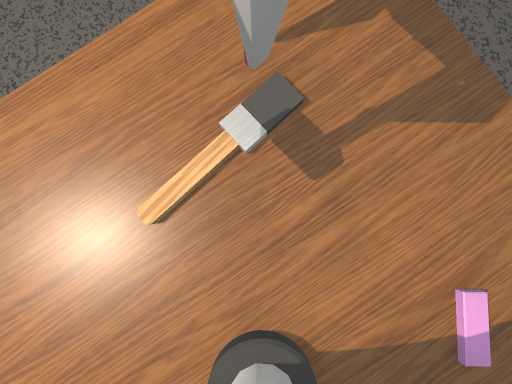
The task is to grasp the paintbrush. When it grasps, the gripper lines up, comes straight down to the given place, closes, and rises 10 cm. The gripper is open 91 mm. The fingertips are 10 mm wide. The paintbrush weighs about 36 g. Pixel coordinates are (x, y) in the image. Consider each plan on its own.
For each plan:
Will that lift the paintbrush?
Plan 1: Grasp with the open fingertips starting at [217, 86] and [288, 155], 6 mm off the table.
Yes
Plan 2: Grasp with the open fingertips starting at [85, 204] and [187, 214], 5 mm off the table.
No
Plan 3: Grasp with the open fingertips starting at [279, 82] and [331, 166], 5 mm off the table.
No
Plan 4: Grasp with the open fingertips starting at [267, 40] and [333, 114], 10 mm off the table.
No
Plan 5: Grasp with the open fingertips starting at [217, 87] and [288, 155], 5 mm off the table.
Yes
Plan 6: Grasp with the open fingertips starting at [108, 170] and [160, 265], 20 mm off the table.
No
